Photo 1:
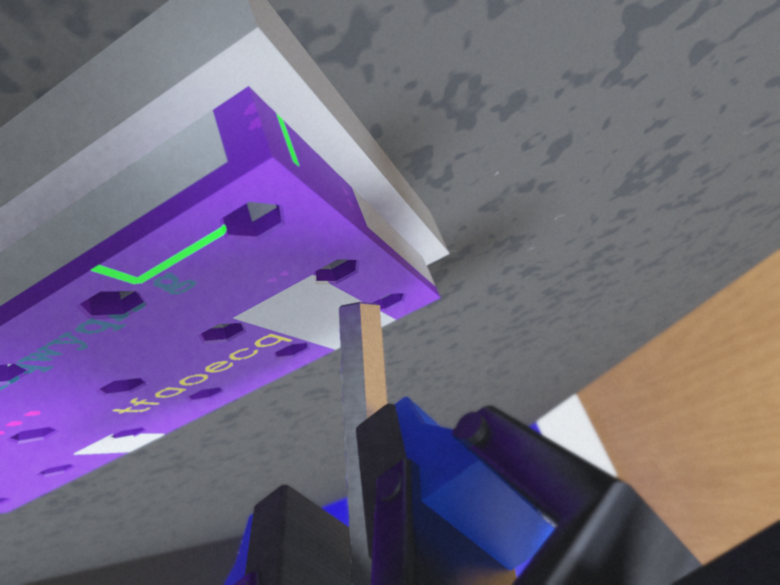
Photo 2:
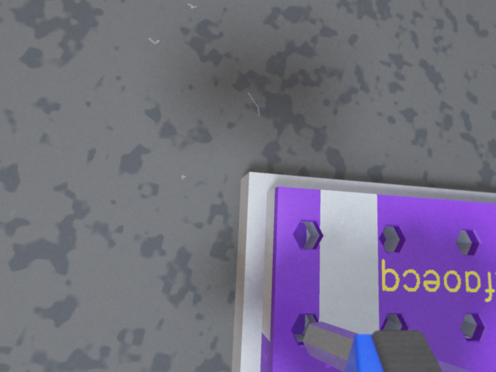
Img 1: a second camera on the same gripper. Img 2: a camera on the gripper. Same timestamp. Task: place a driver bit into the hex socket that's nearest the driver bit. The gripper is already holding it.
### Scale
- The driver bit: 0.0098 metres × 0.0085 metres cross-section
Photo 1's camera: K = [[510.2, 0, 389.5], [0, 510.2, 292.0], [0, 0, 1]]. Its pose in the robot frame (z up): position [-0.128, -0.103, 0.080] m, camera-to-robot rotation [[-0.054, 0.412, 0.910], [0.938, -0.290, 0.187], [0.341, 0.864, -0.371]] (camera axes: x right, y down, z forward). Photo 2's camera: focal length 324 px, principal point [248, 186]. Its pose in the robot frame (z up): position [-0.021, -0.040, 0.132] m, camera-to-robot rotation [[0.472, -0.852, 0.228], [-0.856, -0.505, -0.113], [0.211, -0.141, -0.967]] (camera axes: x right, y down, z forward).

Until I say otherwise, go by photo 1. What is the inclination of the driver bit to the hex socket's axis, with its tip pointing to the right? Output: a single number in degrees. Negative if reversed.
16
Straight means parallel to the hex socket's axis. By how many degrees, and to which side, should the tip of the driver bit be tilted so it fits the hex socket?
16° to the left
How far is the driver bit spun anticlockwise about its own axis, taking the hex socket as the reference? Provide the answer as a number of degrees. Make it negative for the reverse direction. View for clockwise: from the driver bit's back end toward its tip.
3
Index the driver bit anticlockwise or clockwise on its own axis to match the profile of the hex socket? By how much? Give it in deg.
3 deg clockwise
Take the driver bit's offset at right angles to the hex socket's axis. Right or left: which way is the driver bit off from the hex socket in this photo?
It's off to the right.
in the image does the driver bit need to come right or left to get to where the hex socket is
left
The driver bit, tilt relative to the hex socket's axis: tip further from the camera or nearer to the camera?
nearer
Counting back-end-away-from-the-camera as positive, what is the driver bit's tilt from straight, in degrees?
7 degrees
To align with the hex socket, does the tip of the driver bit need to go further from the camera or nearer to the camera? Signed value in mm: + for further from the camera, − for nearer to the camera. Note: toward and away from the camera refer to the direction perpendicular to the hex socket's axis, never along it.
0.1
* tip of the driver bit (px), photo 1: [358, 306]
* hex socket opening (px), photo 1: [336, 272]
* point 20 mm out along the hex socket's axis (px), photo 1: [366, 355]
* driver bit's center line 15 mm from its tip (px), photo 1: [363, 378]
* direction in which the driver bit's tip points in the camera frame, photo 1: [-0.07, -0.96, 0.27]
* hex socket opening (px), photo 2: [308, 330]
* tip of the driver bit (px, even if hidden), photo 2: [314, 337]
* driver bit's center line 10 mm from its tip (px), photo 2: [340, 348]
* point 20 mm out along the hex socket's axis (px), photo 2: [338, 352]
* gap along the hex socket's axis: 9.4 mm
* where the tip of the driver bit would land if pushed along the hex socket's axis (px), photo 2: [302, 328]
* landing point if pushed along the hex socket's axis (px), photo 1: [345, 269]
